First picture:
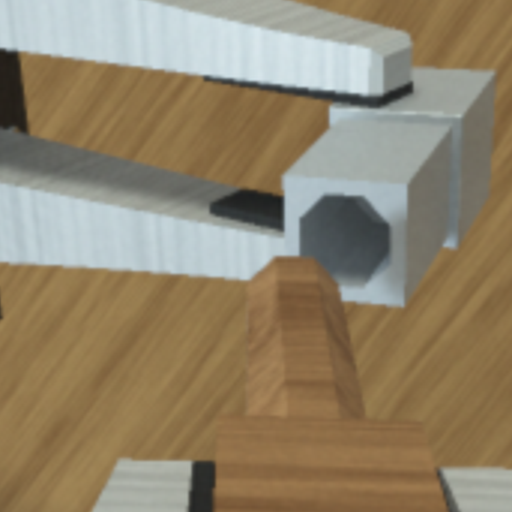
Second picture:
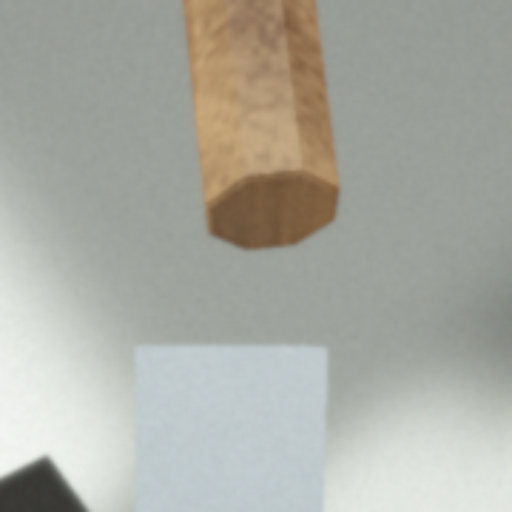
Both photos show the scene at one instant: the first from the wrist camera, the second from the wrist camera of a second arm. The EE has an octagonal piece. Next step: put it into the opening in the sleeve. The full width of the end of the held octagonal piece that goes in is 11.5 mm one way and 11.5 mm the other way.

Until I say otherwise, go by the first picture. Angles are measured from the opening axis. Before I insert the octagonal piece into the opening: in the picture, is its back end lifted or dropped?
Lifted
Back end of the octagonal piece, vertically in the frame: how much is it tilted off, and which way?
6°, up
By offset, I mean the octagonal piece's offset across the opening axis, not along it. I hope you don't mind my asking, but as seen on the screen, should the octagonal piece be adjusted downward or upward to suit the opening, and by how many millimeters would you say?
Upward, 3.9 mm
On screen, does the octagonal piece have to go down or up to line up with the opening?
Up
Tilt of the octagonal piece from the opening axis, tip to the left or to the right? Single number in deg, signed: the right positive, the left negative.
-20
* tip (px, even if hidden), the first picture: (292, 300)
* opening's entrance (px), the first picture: (344, 241)
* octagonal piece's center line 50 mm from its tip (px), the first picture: (309, 464)
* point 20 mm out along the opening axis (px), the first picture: (297, 300)
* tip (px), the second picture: (272, 215)
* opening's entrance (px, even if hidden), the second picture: (225, 356)
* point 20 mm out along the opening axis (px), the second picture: (227, 125)
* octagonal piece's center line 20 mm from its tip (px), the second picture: (249, 14)
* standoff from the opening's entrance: 11.6 mm
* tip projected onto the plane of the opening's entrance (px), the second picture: (270, 352)
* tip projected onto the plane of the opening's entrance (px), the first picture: (319, 266)
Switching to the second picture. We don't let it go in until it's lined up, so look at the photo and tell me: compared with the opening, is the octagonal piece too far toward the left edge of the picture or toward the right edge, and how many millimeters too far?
Toward the right edge, 4.1 mm
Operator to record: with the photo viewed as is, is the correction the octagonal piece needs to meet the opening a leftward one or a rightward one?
Leftward
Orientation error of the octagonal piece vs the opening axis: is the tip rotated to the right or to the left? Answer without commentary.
right
